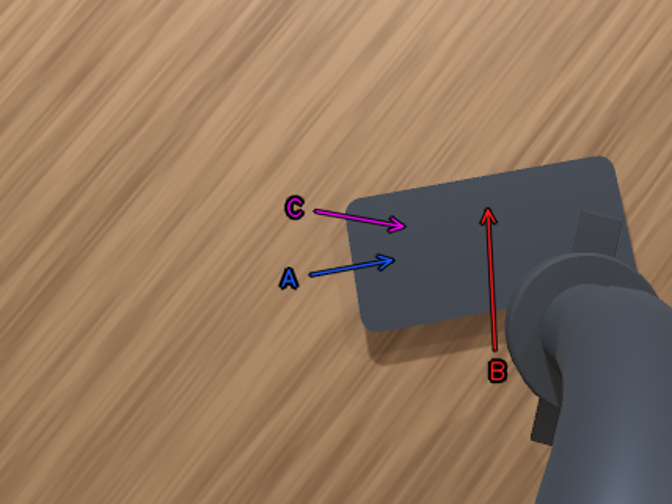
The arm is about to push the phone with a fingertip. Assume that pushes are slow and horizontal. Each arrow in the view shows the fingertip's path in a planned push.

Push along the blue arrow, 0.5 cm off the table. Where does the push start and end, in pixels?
From [311, 274] to [391, 260]

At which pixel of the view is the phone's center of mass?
[489, 242]

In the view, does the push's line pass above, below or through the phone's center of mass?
Through it

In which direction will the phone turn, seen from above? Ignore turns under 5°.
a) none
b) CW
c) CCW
a
